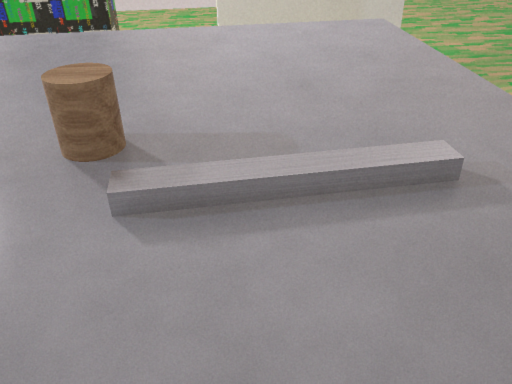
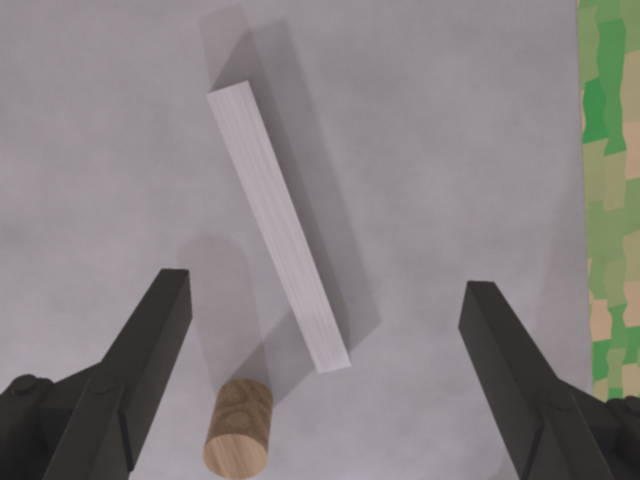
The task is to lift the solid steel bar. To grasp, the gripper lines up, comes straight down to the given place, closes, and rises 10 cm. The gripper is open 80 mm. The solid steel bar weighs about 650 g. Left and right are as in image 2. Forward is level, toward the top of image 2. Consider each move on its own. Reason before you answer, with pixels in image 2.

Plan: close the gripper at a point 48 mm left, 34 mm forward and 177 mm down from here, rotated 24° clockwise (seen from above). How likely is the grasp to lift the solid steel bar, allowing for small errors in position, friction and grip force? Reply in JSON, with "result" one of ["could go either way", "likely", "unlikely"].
Open fingertips: [172, 46] and [302, 111]
Their height above the table: 6 mm
Way in: clear.
The fingers overlap it by 10 mm from their tips.
They meet a corner or a slope.
That's too steep for friction to hold.
Answer: {"result": "unlikely"}

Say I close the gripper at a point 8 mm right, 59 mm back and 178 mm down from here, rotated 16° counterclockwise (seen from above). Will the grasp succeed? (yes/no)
Open fingertips: [276, 238] and [396, 213]
Their height above the table: 5 mm
Way in: a finger hits the solid steel bar at [272, 258].
Answer: no

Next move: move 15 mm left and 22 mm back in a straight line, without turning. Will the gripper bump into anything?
Path of the gripper's tip: [327, 300] to [277, 360]
Height above the table: 183 mm to 183 mm
Nothing is in the way.
Answer: No
